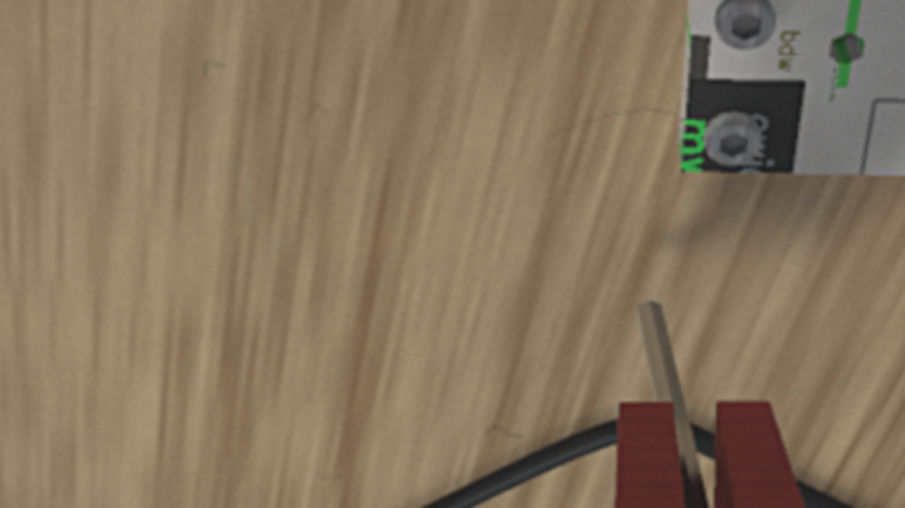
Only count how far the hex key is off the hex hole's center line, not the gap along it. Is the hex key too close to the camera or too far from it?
Too far

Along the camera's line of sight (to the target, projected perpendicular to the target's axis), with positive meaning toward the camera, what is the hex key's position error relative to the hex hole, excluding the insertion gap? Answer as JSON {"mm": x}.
{"mm": -30.7}

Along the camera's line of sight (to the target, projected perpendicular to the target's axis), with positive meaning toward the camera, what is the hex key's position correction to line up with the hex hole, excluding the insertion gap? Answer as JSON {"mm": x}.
{"mm": 30.7}

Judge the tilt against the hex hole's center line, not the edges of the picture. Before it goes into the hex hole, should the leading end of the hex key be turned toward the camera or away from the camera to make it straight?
away

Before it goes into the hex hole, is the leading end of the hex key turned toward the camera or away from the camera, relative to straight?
toward

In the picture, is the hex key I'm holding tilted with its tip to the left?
Yes

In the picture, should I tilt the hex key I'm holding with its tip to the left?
No

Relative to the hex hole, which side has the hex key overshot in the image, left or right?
Left
